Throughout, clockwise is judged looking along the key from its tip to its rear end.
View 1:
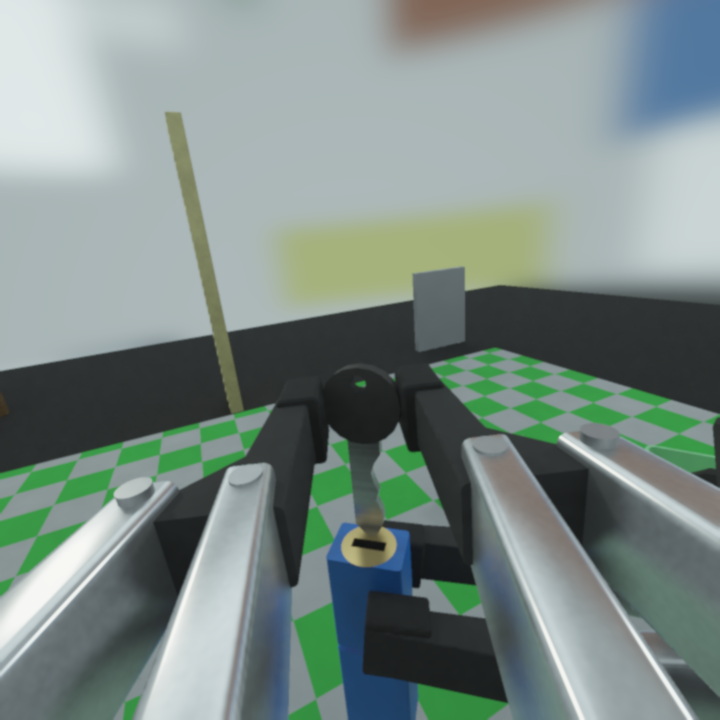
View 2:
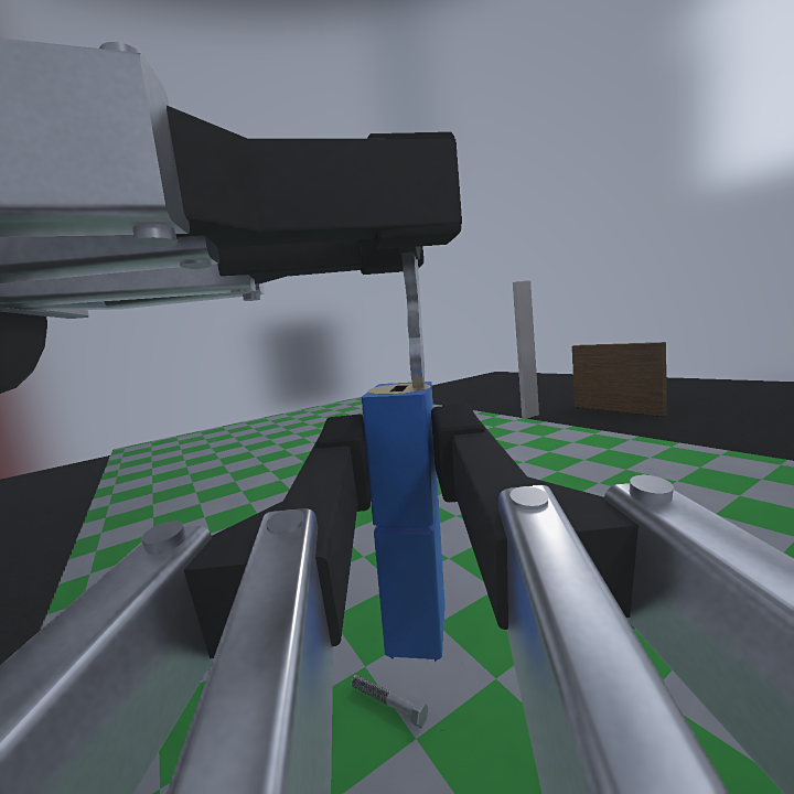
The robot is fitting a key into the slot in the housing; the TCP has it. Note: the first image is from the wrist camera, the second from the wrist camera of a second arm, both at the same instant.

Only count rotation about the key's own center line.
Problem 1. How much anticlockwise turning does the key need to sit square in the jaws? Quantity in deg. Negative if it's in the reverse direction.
-18
